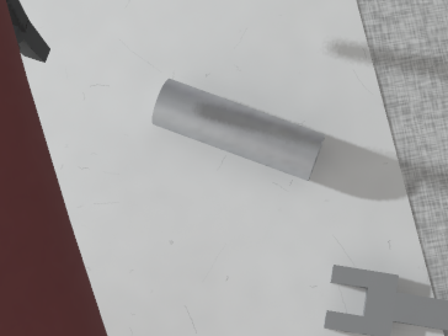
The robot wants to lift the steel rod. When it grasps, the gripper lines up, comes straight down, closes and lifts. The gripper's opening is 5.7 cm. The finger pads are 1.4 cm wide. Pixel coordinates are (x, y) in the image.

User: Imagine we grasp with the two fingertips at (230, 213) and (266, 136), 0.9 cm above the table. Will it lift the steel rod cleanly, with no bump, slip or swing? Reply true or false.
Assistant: false
